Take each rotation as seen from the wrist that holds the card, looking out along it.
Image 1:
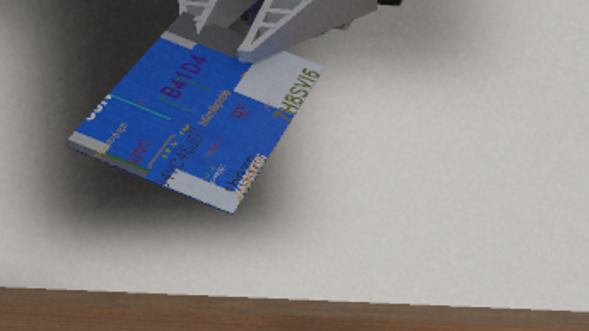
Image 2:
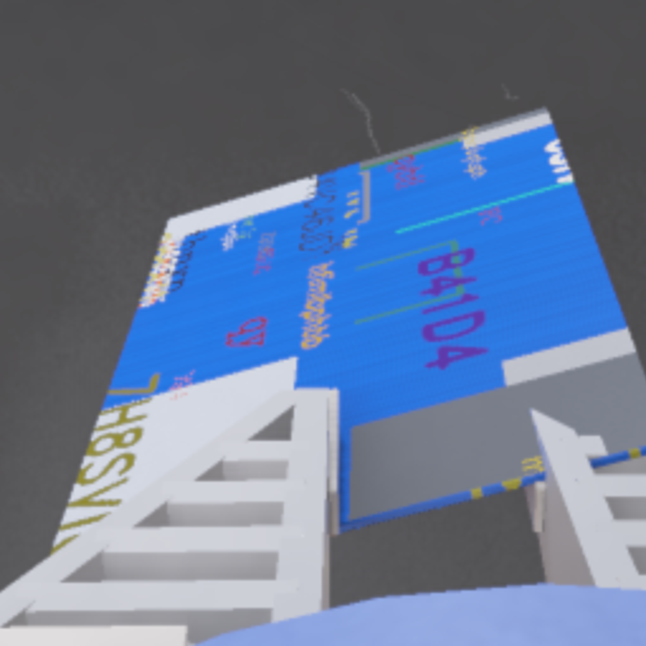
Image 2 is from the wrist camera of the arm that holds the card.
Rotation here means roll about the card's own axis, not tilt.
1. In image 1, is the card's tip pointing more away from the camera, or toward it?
Toward
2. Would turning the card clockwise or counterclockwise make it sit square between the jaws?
Clockwise
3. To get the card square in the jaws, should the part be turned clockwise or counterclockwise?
Clockwise
